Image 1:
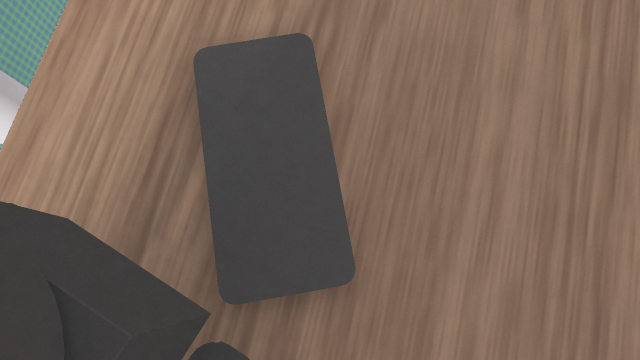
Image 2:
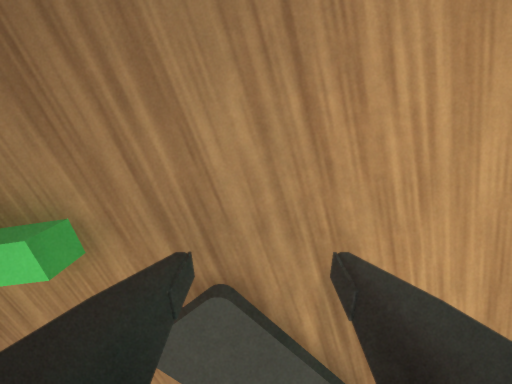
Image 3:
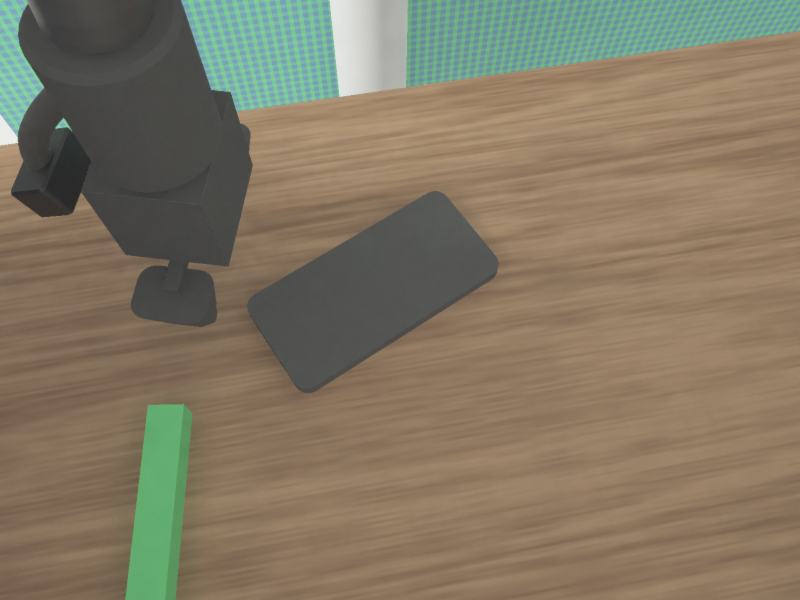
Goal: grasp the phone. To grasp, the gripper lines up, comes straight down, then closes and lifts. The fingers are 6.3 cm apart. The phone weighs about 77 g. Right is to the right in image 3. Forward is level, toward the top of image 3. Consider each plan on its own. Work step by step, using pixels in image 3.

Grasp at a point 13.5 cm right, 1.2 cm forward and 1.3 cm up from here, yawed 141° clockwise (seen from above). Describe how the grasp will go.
Open fingertips: (406, 201) and (462, 277)
Their height above the table: 2.5 cm
Way in: clear.
Between the pads: nothing. They close 1.6 cm short of it.
Answer: The fingers miss it, and close on air.

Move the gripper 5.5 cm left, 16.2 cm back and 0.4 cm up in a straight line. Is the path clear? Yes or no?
Path of the gripper's tip: (217, 265) to (84, 531)
Height above the table: 1.2 cm to 1.5 cm
After 5.4 cm, a finger hits the bar at (170, 405).
Answer: No

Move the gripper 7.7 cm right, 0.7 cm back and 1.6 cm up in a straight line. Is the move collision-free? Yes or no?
Path of the gripper's tip: (217, 265) to (338, 264)
Height above the table: 1.2 cm to 2.8 cm
Nothing is in the way.
Answer: Yes

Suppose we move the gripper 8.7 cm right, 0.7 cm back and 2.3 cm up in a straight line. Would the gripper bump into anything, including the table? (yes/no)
Path of the gripper's tip: (217, 265) to (354, 258)
Height above the table: 1.2 cm to 3.5 cm
Nothing is in the way.
Answer: no
